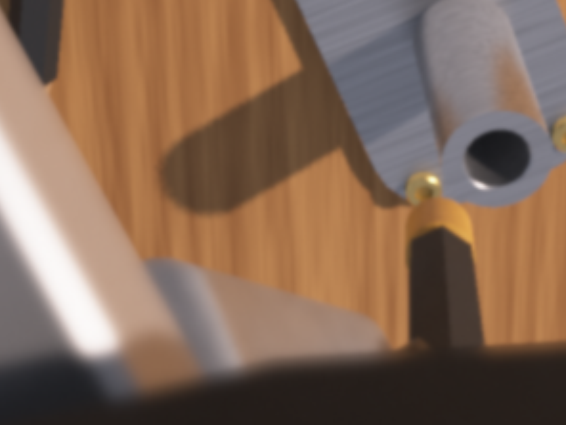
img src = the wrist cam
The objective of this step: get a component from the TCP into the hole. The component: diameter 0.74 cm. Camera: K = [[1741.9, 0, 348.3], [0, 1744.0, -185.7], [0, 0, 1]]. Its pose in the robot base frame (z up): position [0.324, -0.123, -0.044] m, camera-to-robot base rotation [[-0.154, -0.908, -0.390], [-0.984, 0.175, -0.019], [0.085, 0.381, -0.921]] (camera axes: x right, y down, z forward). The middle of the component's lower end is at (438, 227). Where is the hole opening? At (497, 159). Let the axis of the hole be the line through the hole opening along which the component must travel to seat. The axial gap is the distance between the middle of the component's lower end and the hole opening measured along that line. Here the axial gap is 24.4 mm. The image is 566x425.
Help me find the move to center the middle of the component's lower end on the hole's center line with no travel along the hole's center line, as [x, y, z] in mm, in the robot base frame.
[-9.4, -9.7, 0.0]
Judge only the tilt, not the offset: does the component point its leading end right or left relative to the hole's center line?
right
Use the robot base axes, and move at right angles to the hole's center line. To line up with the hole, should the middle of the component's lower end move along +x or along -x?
-x
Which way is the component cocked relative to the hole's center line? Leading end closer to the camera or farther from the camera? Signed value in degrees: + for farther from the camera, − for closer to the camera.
22.0
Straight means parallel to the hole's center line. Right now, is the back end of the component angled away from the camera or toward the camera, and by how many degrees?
Toward the camera, 22.0 degrees
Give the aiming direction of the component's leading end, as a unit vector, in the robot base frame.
[-0.37, -0.06, -0.93]
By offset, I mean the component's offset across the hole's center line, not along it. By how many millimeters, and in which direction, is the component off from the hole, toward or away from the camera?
10.2 mm toward the camera
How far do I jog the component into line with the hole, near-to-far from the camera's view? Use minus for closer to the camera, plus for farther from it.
+10.2 mm
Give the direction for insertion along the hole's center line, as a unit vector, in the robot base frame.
[0.00, 0.00, -1.00]
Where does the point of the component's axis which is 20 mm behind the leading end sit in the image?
(441, 279)
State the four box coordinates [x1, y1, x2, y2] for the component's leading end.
[414, 203, 462, 251]
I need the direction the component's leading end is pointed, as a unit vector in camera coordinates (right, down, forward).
[0.04, -0.03, 1.00]
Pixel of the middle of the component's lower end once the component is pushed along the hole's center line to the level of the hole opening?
(412, 111)
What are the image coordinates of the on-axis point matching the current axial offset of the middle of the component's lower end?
(532, 279)
